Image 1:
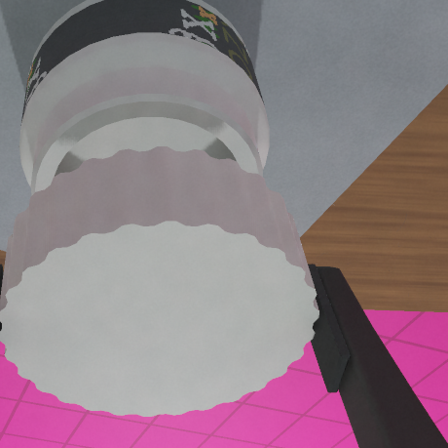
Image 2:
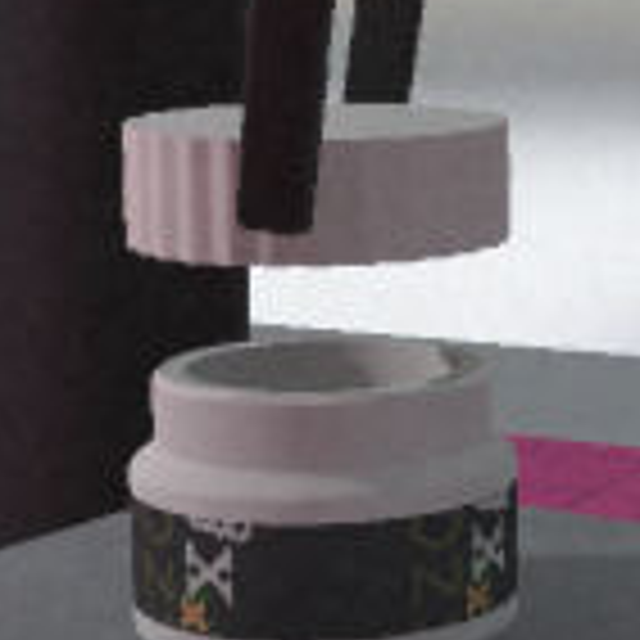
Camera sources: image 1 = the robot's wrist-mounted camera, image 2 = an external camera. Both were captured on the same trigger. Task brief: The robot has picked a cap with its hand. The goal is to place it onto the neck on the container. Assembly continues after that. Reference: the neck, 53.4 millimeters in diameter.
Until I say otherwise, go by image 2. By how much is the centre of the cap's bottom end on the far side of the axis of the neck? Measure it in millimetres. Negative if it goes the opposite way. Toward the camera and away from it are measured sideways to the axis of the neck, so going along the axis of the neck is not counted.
0
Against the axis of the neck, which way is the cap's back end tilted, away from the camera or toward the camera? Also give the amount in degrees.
toward, 1 degree
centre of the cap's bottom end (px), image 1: [151, 262]
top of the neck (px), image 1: [146, 197]
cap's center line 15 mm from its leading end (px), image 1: [155, 320]
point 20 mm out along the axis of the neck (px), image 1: [151, 260]
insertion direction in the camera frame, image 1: [-0.01, -0.73, 0.68]
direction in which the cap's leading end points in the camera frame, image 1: [-0.02, -0.73, 0.68]
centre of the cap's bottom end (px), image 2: [320, 238]
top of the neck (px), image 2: [323, 364]
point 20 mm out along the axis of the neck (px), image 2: [321, 241]
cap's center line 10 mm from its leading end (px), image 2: [319, 175]
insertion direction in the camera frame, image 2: [0.00, 0.99, 0.15]
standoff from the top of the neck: 21 mm
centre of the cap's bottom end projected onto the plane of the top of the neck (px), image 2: [323, 364]
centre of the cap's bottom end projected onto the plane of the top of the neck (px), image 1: [146, 197]
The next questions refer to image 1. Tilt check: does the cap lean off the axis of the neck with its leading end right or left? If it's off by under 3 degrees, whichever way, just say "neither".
neither
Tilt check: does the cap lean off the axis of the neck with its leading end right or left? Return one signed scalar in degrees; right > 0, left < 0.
-1
